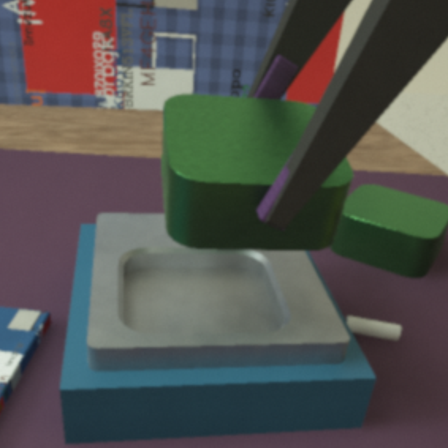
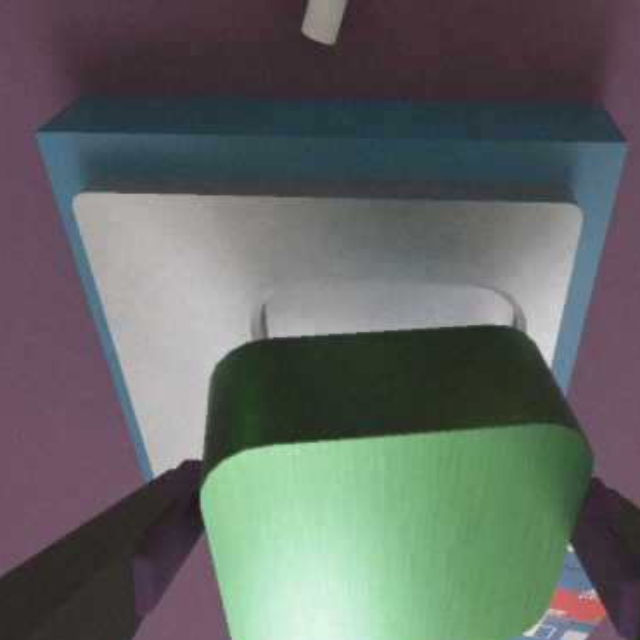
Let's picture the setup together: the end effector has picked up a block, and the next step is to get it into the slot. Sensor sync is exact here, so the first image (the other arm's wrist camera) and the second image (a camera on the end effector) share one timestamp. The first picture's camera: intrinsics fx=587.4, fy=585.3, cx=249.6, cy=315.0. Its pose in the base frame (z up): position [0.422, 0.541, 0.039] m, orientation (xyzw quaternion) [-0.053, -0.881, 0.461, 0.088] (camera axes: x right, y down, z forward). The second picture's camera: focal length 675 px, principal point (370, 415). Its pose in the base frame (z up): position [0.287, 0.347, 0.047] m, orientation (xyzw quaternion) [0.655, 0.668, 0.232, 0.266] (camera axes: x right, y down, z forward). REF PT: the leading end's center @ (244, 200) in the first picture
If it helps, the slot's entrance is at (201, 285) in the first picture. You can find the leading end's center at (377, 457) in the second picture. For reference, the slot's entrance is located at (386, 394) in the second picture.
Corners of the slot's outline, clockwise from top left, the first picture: (123, 248), (260, 250), (291, 328), (123, 331)
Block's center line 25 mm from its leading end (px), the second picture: (397, 561)
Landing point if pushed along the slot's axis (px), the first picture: (235, 284)
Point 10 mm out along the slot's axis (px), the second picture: (384, 420)
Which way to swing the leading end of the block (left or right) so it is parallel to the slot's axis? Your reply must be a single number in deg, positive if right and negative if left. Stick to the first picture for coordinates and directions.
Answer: +2
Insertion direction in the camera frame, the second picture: [0.05, -0.66, 0.75]
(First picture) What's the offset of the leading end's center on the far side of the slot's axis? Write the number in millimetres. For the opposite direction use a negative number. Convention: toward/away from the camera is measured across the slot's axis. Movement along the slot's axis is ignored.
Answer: +3
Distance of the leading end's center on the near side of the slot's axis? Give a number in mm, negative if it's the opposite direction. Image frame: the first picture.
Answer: -3
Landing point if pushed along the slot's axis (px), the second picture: (384, 348)
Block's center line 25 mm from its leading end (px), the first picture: (254, 137)
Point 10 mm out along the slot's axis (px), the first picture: (202, 263)
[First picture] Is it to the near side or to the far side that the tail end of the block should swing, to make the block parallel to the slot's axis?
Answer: Far side
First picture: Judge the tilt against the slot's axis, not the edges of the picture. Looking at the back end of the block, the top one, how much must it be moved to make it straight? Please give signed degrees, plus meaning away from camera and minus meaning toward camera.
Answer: +10°
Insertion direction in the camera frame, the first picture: [-0.11, 0.82, 0.56]
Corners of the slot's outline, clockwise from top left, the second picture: (252, 285), (525, 292), (492, 481), (277, 473)
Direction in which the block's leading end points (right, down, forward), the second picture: [-0.12, -0.65, 0.75]
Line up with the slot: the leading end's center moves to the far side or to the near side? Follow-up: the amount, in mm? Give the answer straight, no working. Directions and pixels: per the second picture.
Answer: Far side, 14 mm
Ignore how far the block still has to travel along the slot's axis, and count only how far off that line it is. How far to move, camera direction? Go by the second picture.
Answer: 14 mm away from the camera.
